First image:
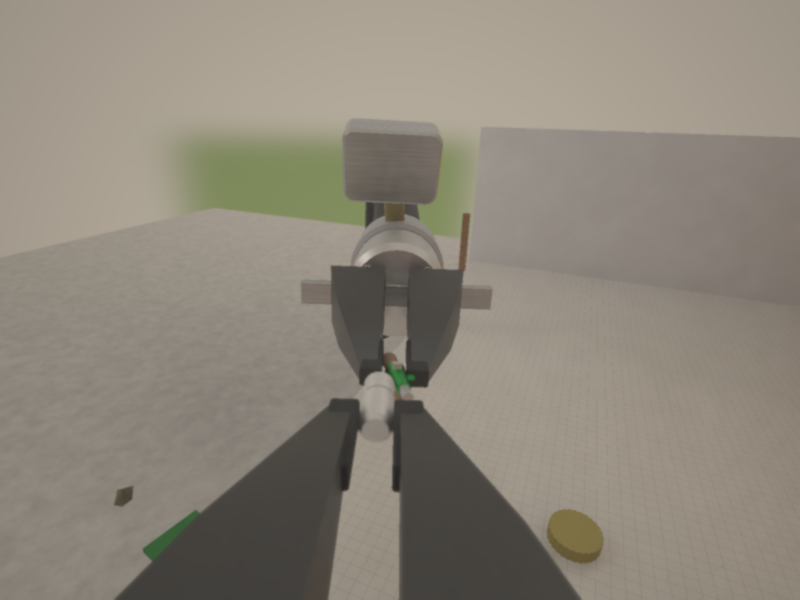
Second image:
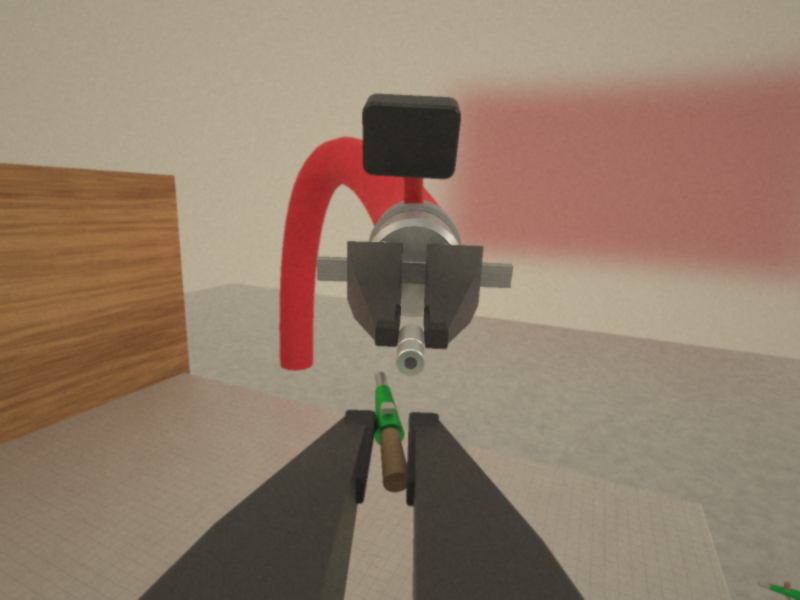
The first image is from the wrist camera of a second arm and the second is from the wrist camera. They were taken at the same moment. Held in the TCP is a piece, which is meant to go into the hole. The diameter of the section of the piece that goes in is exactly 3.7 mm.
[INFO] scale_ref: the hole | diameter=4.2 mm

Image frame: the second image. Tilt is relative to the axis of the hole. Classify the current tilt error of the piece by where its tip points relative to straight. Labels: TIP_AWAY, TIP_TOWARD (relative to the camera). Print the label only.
TIP_TOWARD

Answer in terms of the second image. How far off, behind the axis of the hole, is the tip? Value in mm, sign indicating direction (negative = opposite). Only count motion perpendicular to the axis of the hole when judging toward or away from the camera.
+5.4

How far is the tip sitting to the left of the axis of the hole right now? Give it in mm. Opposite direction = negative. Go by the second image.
+8.7

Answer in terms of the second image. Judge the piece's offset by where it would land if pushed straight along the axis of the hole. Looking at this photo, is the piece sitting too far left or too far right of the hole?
It's sitting too far left.

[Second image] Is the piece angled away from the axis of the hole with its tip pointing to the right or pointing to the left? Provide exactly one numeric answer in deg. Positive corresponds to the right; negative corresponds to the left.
-10
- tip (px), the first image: (408, 397)
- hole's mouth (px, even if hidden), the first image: (379, 384)
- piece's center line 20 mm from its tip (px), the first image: (397, 377)
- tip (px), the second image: (380, 376)
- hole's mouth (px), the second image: (410, 363)
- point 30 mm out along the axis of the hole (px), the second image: (408, 415)
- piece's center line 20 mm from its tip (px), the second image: (387, 420)
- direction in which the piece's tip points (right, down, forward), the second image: [-0.12, -0.44, 0.89]
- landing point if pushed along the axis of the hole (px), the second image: (380, 375)
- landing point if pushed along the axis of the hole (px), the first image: (408, 398)

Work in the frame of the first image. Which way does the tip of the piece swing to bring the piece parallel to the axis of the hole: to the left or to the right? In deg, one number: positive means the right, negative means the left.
-10

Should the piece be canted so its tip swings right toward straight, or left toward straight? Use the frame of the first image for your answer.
Left

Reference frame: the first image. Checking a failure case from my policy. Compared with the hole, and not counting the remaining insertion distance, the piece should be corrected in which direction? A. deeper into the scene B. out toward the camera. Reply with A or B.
B

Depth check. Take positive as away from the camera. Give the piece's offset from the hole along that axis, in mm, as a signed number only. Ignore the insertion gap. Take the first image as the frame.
+4.7
